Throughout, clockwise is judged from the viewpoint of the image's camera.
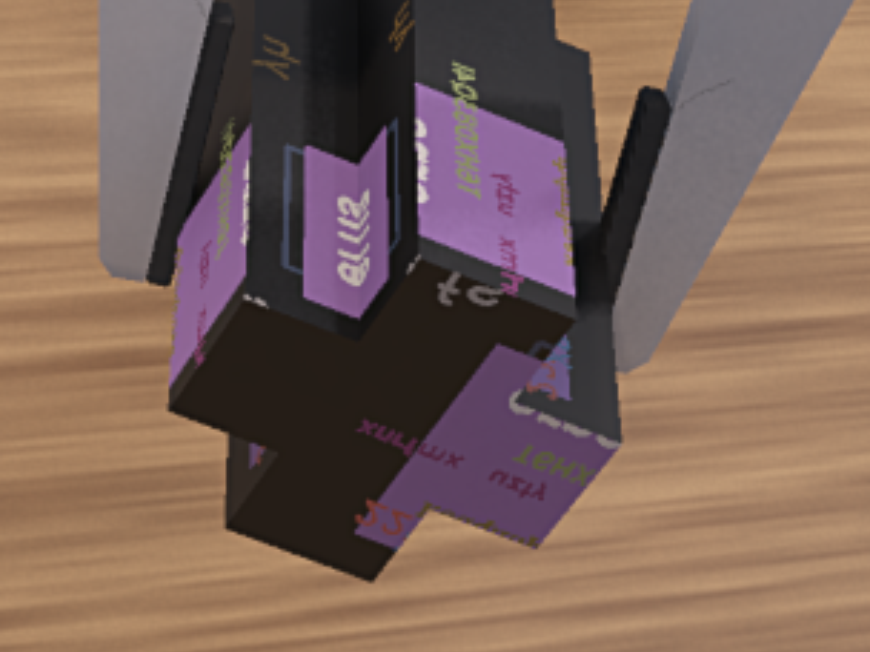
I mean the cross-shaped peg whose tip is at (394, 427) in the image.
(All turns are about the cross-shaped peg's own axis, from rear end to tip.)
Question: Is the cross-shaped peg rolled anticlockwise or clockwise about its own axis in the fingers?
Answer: clockwise
